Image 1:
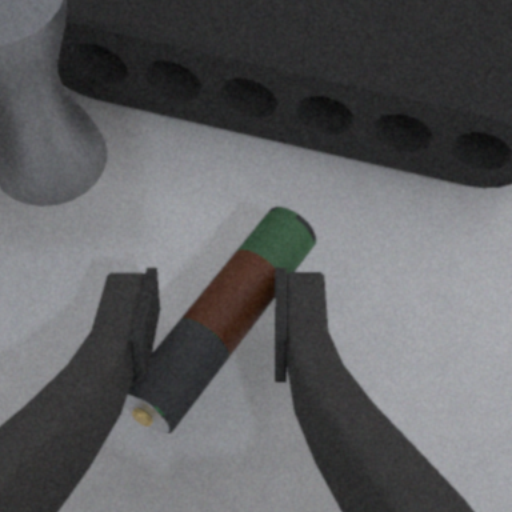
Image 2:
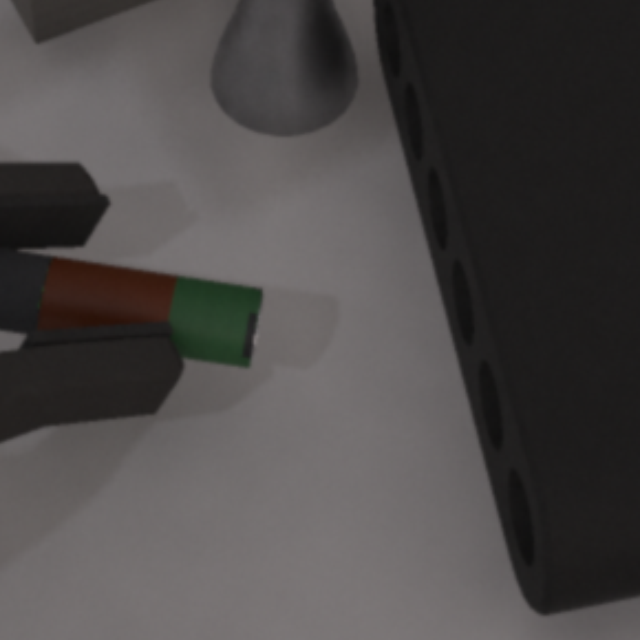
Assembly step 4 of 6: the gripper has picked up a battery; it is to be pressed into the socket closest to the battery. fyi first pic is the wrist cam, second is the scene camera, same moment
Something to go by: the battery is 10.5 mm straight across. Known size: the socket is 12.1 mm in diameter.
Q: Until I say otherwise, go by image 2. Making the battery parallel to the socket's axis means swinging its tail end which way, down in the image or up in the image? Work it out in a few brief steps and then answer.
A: Tip at (258, 328)
30 mm back along its center line: (32, 293)
If it were straight, that would be at (27, 365)
The difference has a component of 70.8 px up in the image
At about 7.81 px/mm, that's 70.8 / 7.81 = 9.1 mm
Its tail end leans asin(9.1 / 30) = 18° that way, so its tip points down in the image
So: Down
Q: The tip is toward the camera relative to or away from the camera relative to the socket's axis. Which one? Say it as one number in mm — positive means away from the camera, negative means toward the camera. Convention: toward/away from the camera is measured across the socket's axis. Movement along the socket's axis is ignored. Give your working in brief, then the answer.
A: Image 2: tip at (258, 328), socket at (462, 302)
Image 1: tip at (293, 226), socket at (325, 115)
Let g be the gap along the axis, d the offset away from image 2's camera, and s the offset downward in image 2
s ≈ -0.9 mm
In image 2 it looks 27.4 mm out along the axis: 0.98 g + 0.19 d = 27.4
In image 1 it looks 20.9 mm out along the axis: 0.81 g + 0.55 d + 0.23 s = 20.9
Solving: g = 28.7 mm, d = -3.9 mm
So: -3.9
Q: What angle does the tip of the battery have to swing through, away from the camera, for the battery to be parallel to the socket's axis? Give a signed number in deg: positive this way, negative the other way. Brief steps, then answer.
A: If it were straight, the battery would be seen about 85° from end-on
It's seen about 90° from end-on
Its tail end leans 90 - 85 = 5° away from the camera, so its tip points toward the camera
So: 5
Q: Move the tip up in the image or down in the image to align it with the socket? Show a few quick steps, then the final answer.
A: Tip at (258, 328), socket at (462, 302)
Gap along the axis ≈ 28.6 mm
Pushed straight in, it lands at (466, 294)
Its miss has a component of 7.1 px up in the image
Scale that way ≈ 7.45 px/mm
Offset = 7.1 / 7.45 = 1.0 mm
So: Down
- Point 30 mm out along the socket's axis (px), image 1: (285, 241)
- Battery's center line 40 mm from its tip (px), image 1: (160, 394)
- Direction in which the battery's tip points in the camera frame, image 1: [0.52, -0.68, 0.52]
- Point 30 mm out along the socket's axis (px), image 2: (246, 337)
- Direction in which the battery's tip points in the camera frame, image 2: [0.98, 0.17, 0.07]
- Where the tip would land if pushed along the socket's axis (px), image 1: (330, 106)
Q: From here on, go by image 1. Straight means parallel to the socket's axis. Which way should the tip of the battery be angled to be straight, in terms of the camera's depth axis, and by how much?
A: Toward the camera, 3°
